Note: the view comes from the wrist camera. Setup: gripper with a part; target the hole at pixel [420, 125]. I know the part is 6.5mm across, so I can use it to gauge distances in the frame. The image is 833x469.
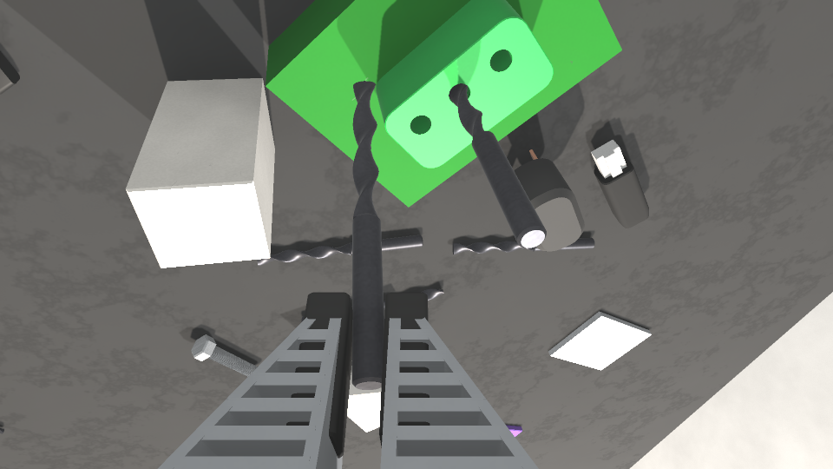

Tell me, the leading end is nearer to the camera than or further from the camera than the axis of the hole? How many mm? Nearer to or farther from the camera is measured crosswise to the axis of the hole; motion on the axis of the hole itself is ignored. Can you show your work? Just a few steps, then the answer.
Leading end at (364, 85), hole at (420, 125)
Gap along the axis ≈ 1.9 mm
Pushed straight in, it lands at (363, 82)
Its miss has a component of 57.7 px nearer to the camera
Scale that way ≈ 3.0 px/mm
Offset = 57.7 / 3.0 = 19.2 mm
So: Nearer, 19.2 mm
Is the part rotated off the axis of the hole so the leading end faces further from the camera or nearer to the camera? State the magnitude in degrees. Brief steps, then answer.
Leading end at (364, 85)
50 mm back along its center line: (366, 231)
If it were straight, that would be at (389, 195)
The difference has a component of 32.6 px further from the camera
At about 3.45 px/mm, that's 32.6 / 3.45 = 9.4 mm
Its back end leans asin(9.4 / 50) = 11° that way, so its leading end points nearer to the camera
So: Nearer, 11°
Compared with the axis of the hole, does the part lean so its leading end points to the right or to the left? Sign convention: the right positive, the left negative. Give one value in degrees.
9
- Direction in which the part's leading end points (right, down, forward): [-0.07, -0.83, 0.55]
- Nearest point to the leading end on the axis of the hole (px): (421, 128)
